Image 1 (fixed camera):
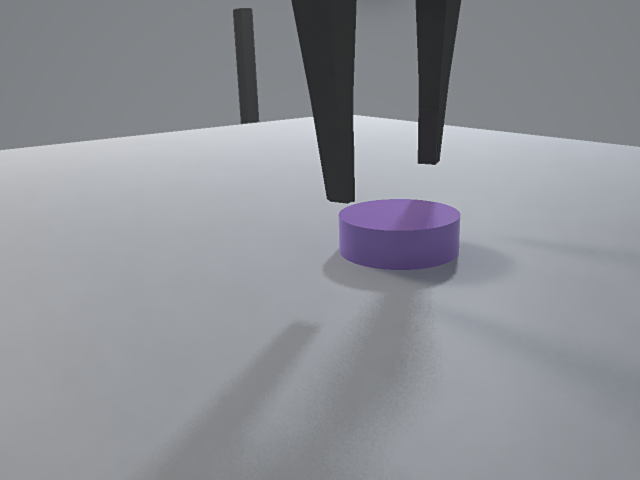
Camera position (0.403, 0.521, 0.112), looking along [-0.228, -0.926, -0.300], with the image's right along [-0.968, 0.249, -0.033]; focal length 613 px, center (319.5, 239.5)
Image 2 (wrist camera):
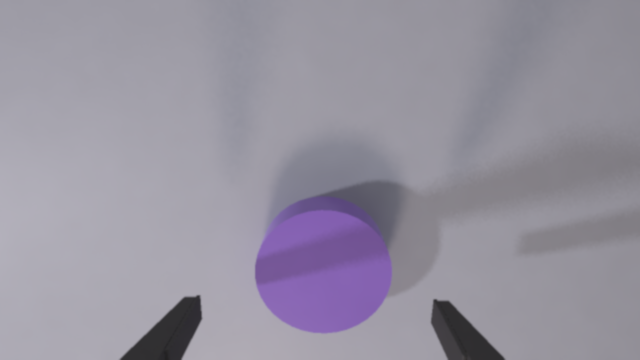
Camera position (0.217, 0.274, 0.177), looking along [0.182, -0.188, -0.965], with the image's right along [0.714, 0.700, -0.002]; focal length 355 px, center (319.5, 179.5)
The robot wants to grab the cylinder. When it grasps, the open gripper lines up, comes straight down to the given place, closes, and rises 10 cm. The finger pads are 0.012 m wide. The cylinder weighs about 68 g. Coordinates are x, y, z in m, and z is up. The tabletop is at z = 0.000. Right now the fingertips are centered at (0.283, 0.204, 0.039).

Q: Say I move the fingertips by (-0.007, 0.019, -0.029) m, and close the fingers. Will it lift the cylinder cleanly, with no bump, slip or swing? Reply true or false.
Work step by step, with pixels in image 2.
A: Open fingertips: (232, 241) and (433, 245)
Their height above the table: 0.010 m
Way in: clear.
The fingers overlap it by 0.011 m from their tips.
Width at the pads: 0.065 m
Once gripped, the pads press on it about 10° from head-on.
Weight: about 68 g
Center of mass: (323, 264), 0.012 m horizontally from the middle of where it's gripped
The pads can hold that.
Answer: true

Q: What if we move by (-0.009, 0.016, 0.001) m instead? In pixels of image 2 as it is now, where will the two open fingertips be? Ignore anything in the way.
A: (209, 271) and (447, 275)

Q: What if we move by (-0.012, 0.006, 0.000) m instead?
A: (189, 280) and (424, 284)
